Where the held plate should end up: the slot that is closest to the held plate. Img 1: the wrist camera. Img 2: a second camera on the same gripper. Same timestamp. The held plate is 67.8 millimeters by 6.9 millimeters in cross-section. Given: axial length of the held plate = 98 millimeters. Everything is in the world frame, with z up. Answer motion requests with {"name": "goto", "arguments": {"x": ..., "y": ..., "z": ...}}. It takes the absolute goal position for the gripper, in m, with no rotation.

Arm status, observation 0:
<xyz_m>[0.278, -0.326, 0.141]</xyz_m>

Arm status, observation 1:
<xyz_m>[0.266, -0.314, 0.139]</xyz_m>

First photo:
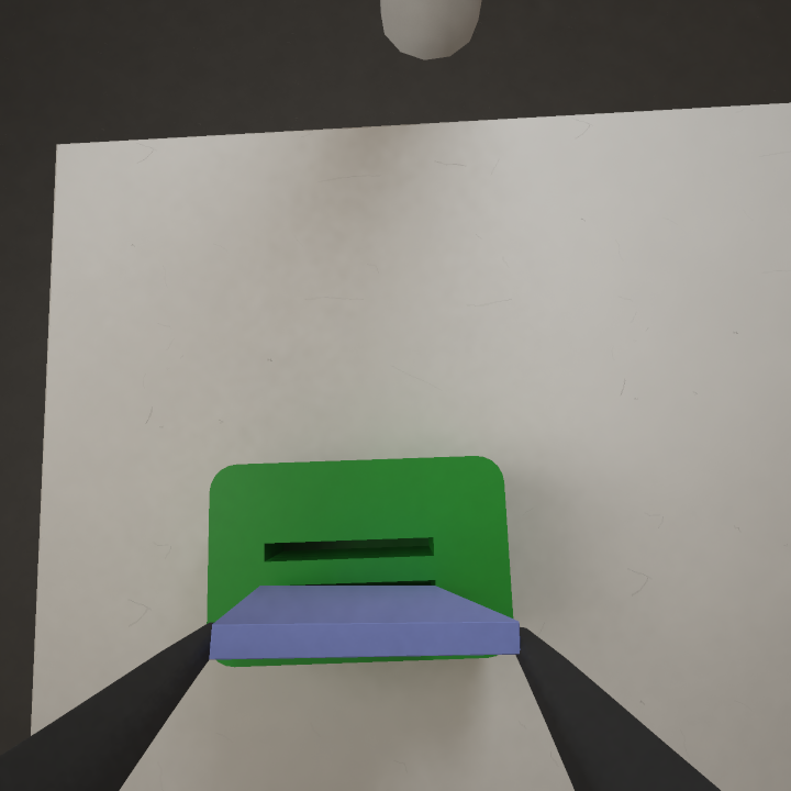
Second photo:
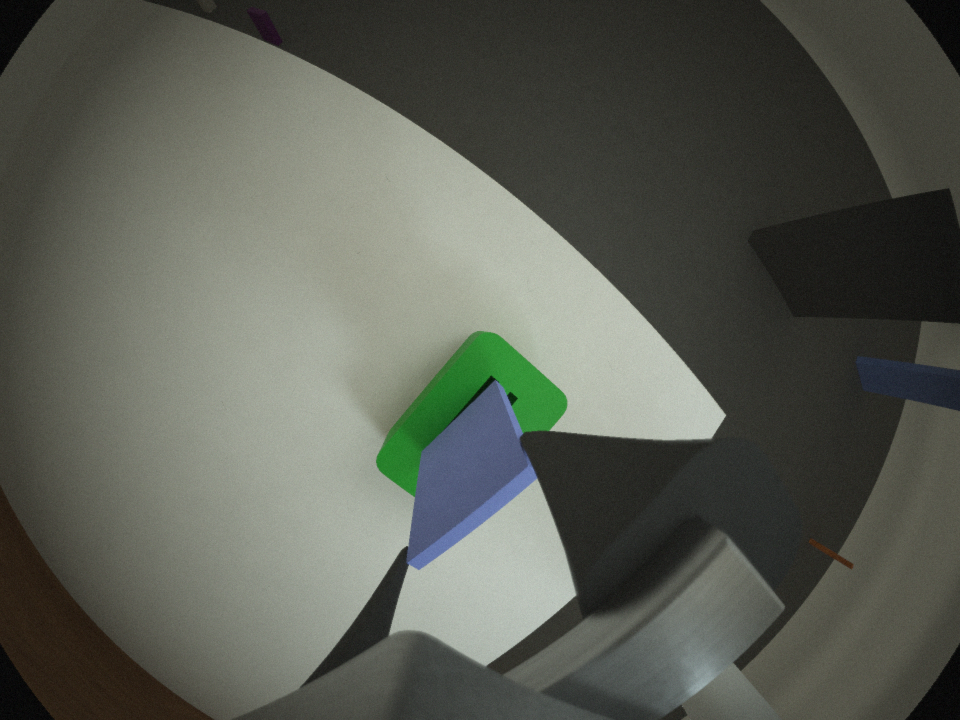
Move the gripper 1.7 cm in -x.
{"name": "goto", "arguments": {"x": 0.249, "y": -0.314, "z": 0.139}}

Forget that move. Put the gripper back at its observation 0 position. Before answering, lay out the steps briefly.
Now at [0.266, -0.314, 0.139]
Move by [0.012, -0.012, 0.002]
x: 0.266 + 0.012 = 0.278
y: -0.314 - 0.012 = -0.326
z: 0.139 + 0.002 = 0.141
Answer: {"name": "goto", "arguments": {"x": 0.278, "y": -0.326, "z": 0.141}}
